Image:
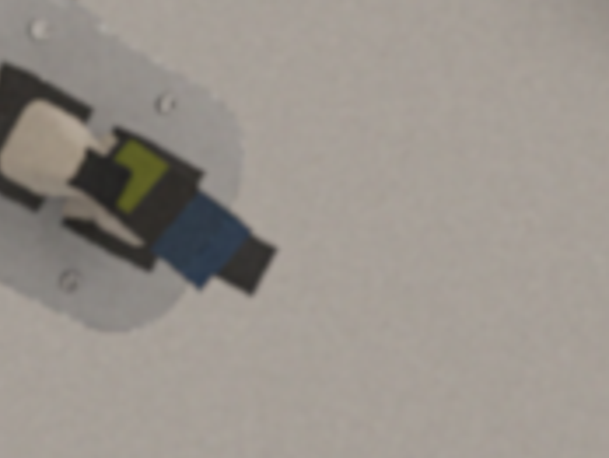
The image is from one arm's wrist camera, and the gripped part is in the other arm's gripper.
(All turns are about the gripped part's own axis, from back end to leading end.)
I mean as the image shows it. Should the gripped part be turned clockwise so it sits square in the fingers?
No
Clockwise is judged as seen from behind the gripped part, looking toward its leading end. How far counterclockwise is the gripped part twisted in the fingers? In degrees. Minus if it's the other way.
11
